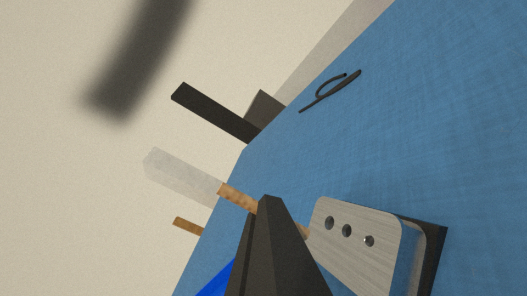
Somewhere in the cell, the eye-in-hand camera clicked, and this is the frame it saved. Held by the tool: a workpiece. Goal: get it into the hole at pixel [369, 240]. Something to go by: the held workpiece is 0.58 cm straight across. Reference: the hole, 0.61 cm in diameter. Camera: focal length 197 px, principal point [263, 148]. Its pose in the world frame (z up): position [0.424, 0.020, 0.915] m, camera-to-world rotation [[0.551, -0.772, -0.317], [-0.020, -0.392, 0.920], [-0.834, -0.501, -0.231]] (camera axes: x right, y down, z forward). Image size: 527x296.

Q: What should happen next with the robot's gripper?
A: Swing the workpiece's tail end 8.9° down in the image and 4.1° closer to the camera, pivoting on its tip. Shift the workpiece 7 mm up in the image and 5 mm farther from the camera. Then guide it straight in.
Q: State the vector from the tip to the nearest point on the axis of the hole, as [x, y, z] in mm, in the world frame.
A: [2.0, 8.4, 0.8]
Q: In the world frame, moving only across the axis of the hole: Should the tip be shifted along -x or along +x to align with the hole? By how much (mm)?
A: 2 mm +x
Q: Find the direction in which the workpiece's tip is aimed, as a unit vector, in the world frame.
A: [0.03, -0.08, -1.00]
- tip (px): [306, 234]
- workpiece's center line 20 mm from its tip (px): [270, 215]
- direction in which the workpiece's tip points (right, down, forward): [0.85, 0.51, 0.14]
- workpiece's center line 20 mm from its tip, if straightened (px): [268, 222]
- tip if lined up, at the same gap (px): [303, 218]
